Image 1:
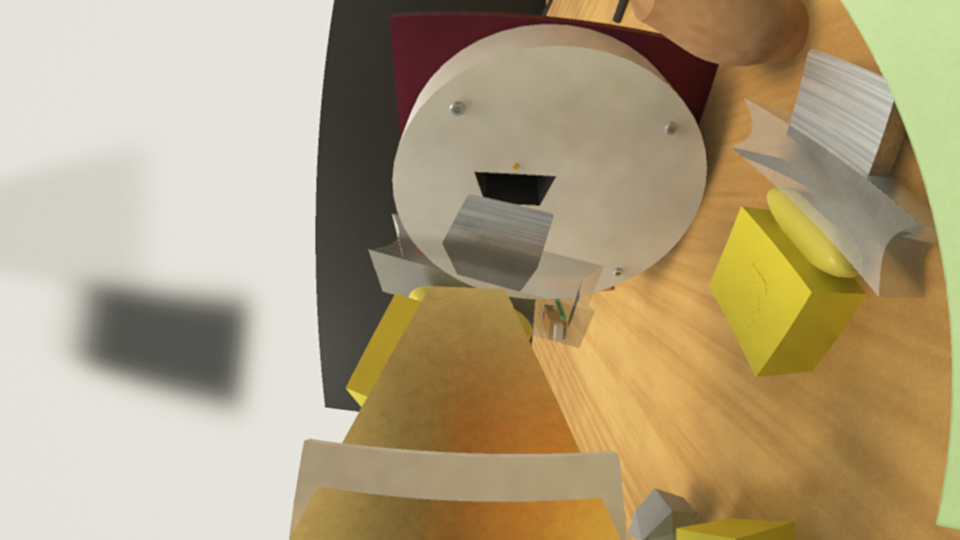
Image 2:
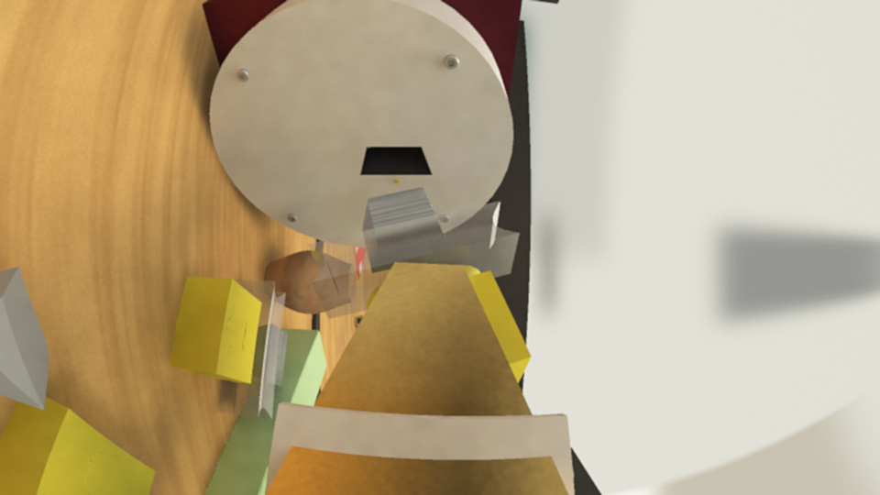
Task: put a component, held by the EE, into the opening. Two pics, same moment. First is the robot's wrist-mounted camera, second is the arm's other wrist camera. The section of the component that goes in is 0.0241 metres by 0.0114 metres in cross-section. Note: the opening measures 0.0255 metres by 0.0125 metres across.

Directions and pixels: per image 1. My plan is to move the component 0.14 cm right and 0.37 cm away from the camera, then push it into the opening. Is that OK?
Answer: Not yet. Swing the component's back end 17° right and 2° toward the camera, pivoting on its tip. Then make that move, and push it straight in.
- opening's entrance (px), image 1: [513, 189]
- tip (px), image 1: [510, 217]
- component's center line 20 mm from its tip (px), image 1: [487, 272]
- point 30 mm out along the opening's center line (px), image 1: [516, 259]
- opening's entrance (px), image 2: [394, 161]
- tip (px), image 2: [396, 205]
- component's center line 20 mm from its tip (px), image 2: [412, 253]
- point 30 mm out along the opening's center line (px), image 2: [386, 228]
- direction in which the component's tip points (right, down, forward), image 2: [-0.29, -0.72, 0.63]
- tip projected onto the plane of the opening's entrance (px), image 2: [400, 169]
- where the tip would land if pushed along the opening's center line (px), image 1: [509, 180]
